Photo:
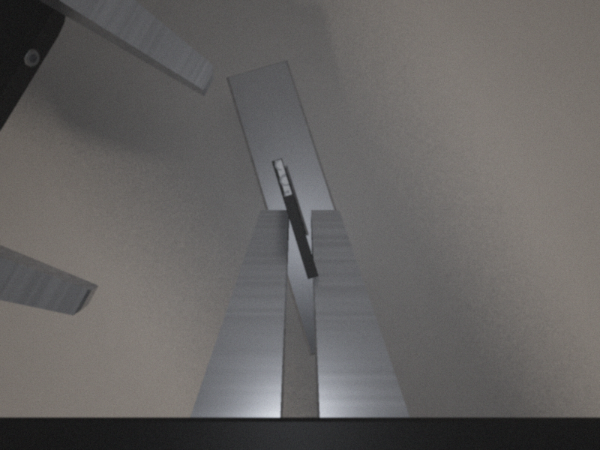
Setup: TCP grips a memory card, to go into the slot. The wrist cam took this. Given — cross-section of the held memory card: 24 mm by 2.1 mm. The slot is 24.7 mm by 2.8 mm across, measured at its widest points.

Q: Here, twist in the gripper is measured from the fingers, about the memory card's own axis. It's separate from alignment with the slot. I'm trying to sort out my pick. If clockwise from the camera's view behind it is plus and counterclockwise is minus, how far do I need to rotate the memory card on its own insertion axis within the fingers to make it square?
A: 17°

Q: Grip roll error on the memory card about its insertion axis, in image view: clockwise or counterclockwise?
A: counterclockwise

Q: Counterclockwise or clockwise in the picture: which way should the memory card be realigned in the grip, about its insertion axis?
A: clockwise

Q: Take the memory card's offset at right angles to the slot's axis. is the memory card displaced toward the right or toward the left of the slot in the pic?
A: toward the right

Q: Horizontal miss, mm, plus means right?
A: 1.7 mm

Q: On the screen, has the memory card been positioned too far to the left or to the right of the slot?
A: It has been positioned too far to the right.

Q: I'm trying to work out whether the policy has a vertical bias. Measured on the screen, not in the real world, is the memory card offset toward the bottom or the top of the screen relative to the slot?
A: Bottom

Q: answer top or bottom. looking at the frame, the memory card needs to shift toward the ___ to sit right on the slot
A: top

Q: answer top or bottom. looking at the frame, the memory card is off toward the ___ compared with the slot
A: bottom
